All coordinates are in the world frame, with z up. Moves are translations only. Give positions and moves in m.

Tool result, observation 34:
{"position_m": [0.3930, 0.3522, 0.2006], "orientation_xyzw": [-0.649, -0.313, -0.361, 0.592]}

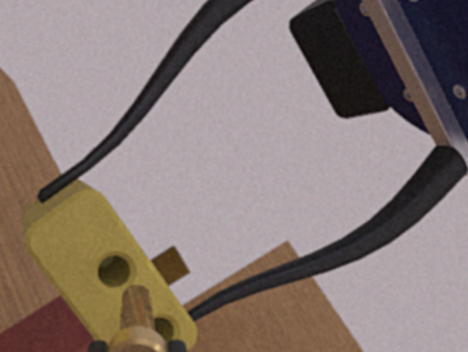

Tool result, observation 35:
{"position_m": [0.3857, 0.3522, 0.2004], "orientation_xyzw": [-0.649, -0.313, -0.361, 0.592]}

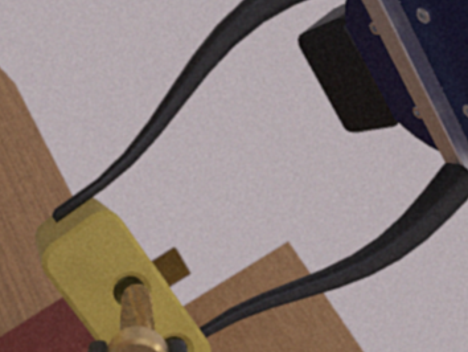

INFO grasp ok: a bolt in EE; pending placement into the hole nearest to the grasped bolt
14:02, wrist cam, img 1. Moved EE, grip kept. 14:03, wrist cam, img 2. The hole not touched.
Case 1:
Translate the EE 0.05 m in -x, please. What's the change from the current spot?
[-0.0500, 0.0000, 0.0000]
